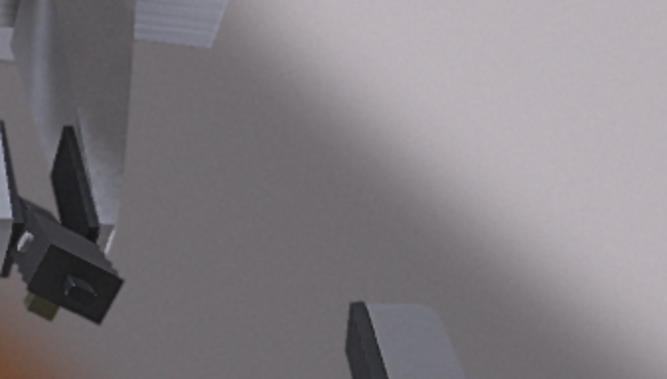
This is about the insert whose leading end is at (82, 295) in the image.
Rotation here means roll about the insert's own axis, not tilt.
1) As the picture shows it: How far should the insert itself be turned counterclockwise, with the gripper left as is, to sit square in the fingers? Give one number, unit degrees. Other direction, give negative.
+22
